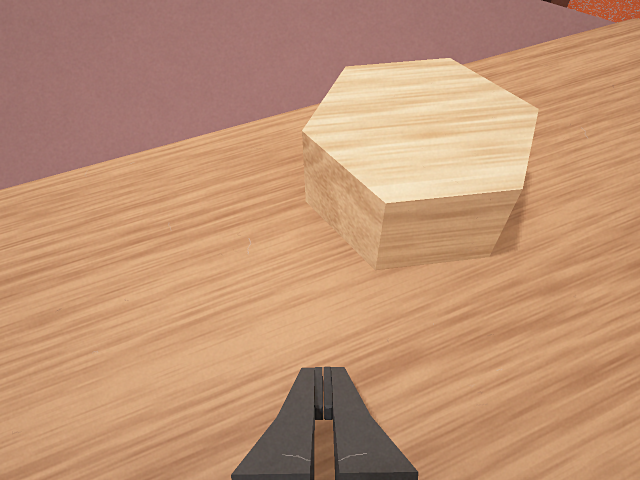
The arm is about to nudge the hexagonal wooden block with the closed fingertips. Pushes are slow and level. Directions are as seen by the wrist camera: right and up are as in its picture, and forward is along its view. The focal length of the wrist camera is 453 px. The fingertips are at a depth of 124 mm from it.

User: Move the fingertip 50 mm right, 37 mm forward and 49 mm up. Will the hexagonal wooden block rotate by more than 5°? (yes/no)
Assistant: yes
